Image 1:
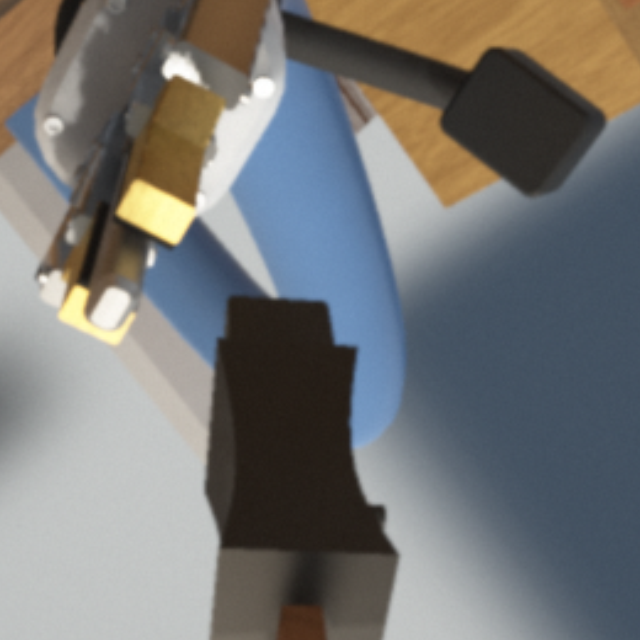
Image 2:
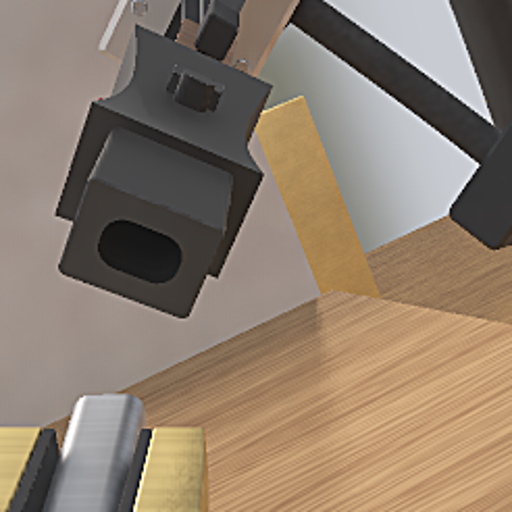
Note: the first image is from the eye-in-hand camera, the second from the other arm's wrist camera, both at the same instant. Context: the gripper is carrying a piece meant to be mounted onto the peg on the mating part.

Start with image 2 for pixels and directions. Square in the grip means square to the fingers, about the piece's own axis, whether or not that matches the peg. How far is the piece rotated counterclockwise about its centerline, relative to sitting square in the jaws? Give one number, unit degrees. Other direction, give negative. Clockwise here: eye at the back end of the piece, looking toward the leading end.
-6.4

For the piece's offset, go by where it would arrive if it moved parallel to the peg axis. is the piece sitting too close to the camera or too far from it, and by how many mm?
too close to the camera, 28 mm

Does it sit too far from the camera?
No.

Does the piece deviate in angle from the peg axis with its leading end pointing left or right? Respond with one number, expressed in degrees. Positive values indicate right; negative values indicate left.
-1.0

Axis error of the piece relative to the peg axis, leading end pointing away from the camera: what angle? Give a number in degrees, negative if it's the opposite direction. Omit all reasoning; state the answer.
2.6

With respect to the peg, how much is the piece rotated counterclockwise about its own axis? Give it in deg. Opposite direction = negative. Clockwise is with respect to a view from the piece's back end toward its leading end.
24.6
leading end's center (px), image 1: (272, 350)
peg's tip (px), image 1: (110, 308)
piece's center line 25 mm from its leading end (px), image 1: (279, 437)
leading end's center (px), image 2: (140, 252)
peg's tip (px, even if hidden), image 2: (112, 408)
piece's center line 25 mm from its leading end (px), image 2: (161, 185)
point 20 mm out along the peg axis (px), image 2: (128, 346)
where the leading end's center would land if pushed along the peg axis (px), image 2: (139, 255)
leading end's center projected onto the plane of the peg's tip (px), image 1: (272, 346)
